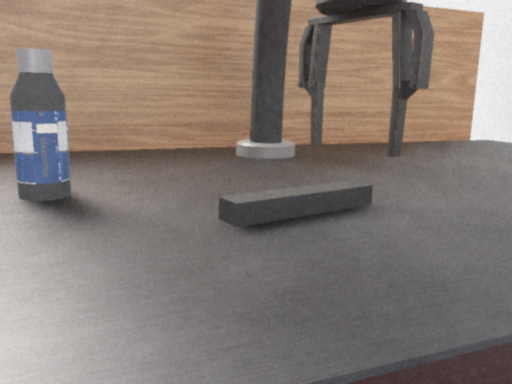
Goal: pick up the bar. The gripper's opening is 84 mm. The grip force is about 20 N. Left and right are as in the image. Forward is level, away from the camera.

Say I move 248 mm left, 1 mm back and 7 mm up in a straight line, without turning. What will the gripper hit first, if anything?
The bottle
